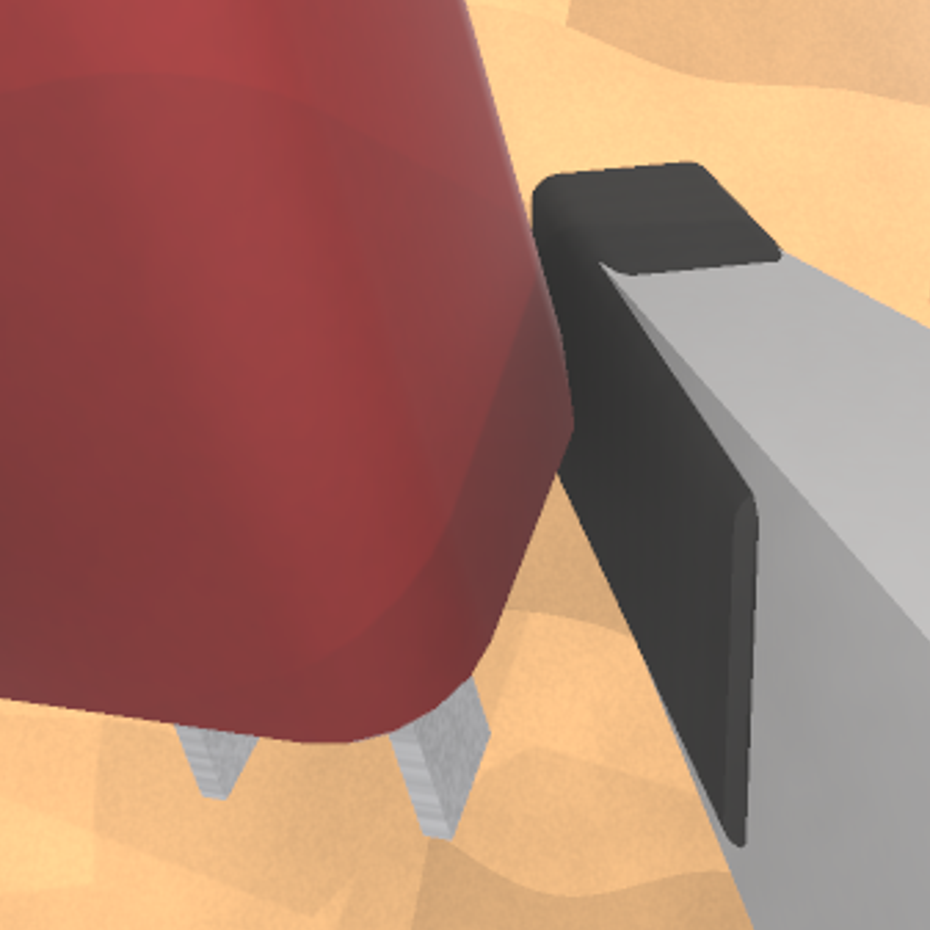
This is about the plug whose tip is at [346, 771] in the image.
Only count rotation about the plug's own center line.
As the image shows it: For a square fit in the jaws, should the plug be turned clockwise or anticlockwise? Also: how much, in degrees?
31° anticlockwise
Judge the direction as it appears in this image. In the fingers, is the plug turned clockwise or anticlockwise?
clockwise
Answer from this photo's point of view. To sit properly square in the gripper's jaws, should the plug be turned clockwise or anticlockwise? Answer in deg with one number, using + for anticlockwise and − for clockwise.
31
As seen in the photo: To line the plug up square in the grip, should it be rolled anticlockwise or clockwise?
anticlockwise
